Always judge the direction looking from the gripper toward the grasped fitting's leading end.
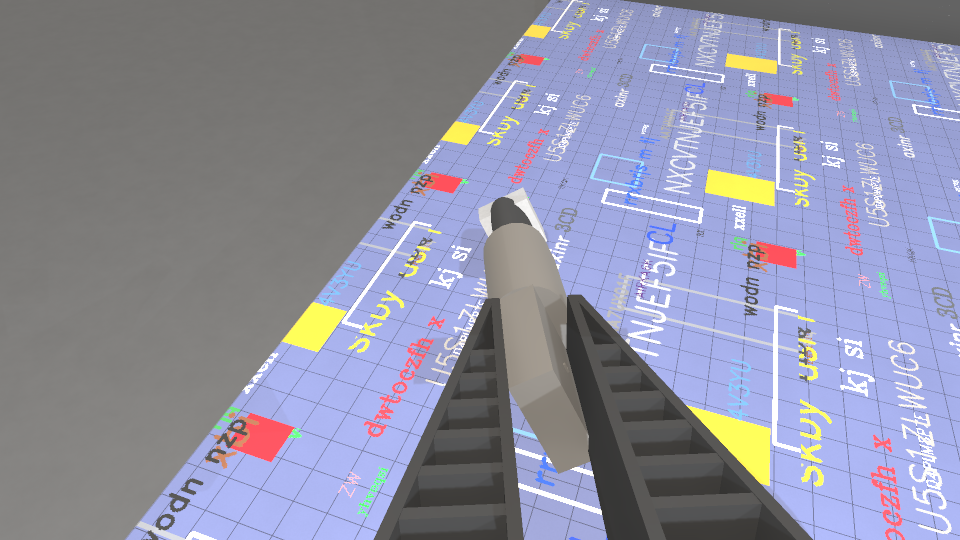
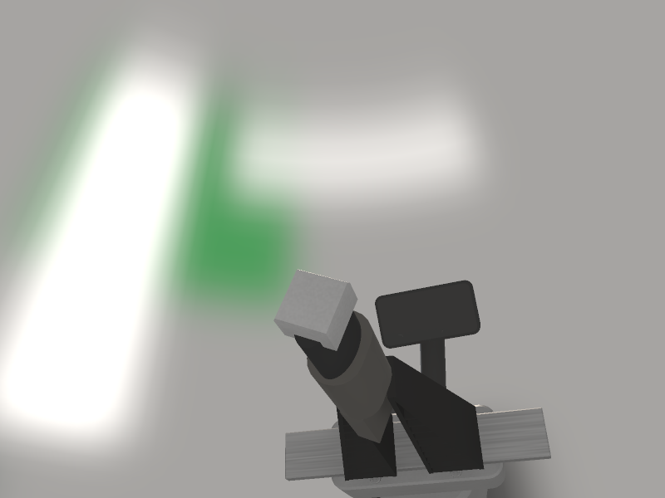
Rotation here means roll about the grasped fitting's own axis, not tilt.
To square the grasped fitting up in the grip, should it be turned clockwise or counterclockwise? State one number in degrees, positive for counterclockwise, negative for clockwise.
-24
